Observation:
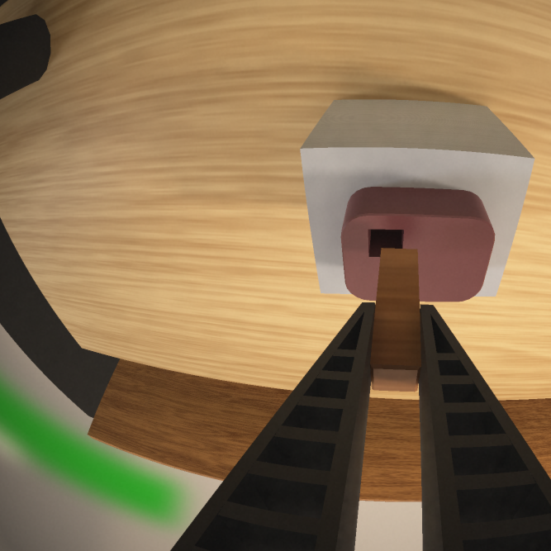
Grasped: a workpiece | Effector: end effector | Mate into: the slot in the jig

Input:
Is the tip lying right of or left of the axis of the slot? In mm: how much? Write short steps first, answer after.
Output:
Tip at [398, 261], slot at [385, 243]
Gap along the axis ≈ 11.1 mm
Pushed straight in, it lands at [398, 244]
Its miss has a component of 13.0 px right
Scale that way ≈ 2.33 px/mm
Offset = 13.0 / 2.33 = 5.6 mm
Final answer: right, 5.6 mm
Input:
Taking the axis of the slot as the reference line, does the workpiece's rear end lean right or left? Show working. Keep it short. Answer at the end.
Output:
Tip at [398, 261]
50 mm back along its center line: [395, 365]
If it were straight, that would be at [400, 367]
The difference has a component of 4.9 px left
At about 3.31 px/mm, that's 4.9 / 3.31 = 1.5 mm
Its rear end leans asin(1.5 / 50) = 2° that way, so its tip points right
Final answer: left
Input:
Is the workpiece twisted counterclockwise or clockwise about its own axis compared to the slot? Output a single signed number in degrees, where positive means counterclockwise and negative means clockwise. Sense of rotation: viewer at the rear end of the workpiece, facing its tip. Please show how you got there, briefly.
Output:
Across its tip, its midline runs from [383, 260] to [414, 261]
Matched to the slot, that would run from [383, 260] to [414, 261]
So it's rolled about 0°
Final answer: 0
